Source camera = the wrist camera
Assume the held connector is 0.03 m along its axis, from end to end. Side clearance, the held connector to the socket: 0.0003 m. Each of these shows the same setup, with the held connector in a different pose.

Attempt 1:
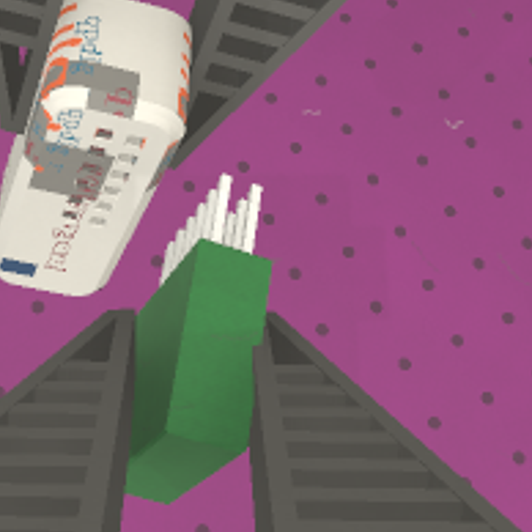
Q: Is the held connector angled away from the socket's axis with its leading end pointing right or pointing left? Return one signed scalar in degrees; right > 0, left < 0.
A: 6
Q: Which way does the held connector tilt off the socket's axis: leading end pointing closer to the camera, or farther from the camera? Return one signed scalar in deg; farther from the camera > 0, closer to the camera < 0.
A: -4
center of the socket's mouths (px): (100, 181)

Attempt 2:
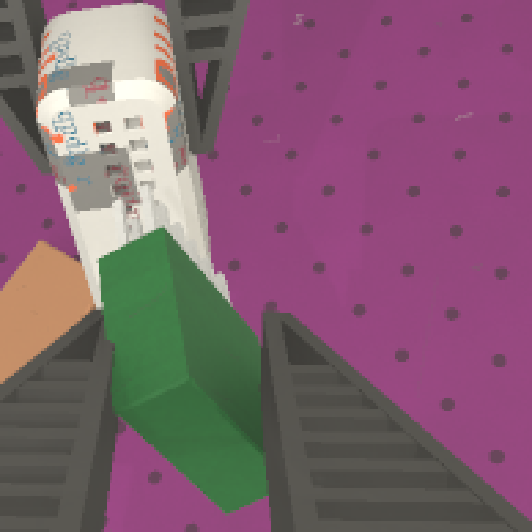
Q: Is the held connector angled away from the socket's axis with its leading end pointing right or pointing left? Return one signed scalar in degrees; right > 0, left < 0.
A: -5
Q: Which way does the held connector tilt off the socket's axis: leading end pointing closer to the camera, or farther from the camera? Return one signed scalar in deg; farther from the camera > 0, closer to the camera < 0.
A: 4
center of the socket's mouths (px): (131, 178)
